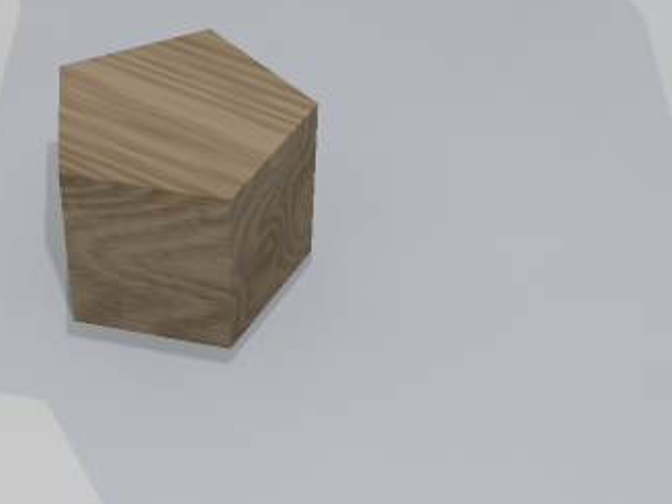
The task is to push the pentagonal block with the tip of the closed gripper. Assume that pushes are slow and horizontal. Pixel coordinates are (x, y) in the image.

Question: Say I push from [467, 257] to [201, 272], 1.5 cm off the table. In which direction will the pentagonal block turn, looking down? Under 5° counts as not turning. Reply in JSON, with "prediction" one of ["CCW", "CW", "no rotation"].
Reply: {"prediction": "CW"}
